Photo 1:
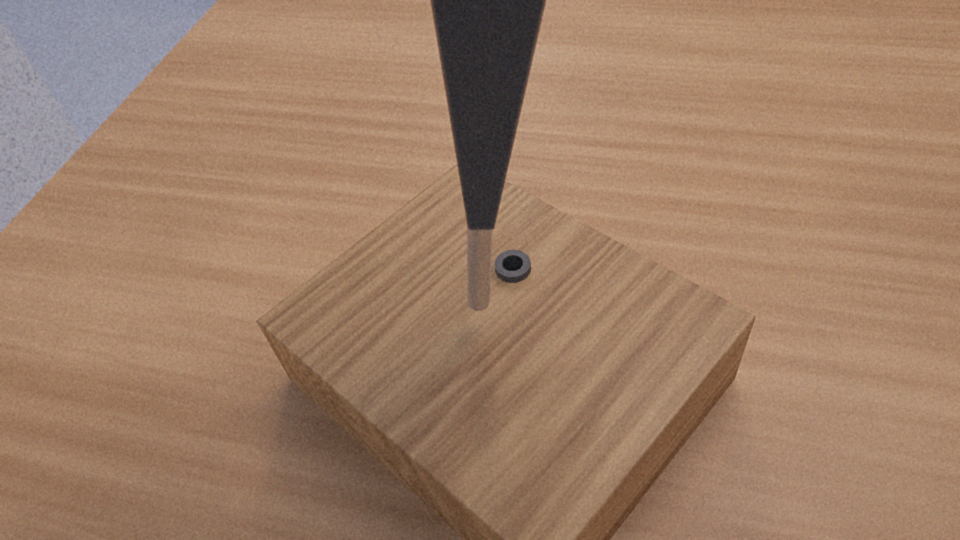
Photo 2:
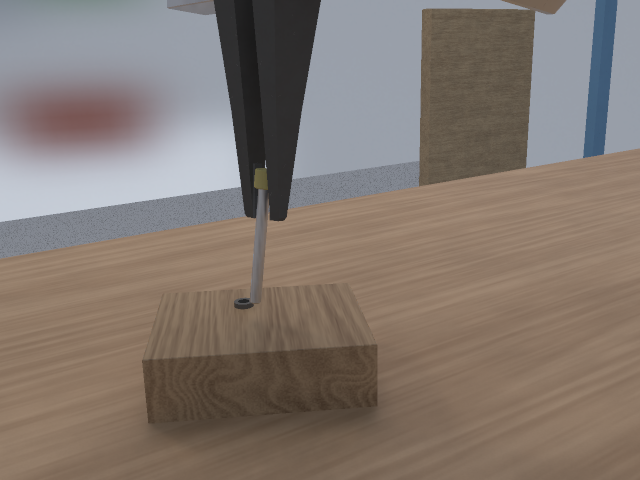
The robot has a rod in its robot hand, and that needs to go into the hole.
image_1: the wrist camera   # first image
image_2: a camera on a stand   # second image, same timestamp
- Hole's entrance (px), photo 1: (512, 263)
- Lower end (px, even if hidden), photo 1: (478, 303)
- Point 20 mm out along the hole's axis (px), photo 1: (507, 209)
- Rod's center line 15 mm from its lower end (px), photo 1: (479, 266)
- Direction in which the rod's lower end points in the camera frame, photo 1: [-0.01, 0.60, 0.80]
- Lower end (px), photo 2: (255, 302)
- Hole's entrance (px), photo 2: (243, 301)
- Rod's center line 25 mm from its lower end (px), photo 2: (259, 251)
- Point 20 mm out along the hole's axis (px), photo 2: (241, 262)
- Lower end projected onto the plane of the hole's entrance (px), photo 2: (255, 314)
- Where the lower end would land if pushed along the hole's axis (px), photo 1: (480, 317)
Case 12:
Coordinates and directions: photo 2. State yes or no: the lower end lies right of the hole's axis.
Yes
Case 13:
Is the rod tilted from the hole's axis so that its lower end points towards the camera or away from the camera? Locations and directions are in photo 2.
Towards
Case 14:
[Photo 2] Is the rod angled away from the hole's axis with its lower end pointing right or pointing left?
Left
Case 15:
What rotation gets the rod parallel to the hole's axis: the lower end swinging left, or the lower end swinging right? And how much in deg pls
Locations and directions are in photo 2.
7.1° right
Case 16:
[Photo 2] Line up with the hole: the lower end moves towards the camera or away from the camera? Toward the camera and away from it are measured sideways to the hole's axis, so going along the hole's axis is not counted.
Away
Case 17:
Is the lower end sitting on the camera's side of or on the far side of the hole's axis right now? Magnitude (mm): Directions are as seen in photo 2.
19 mm to the camera's side
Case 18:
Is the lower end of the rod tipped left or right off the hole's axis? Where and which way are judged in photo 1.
Left
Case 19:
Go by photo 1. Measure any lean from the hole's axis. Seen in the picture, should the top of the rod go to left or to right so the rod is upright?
left
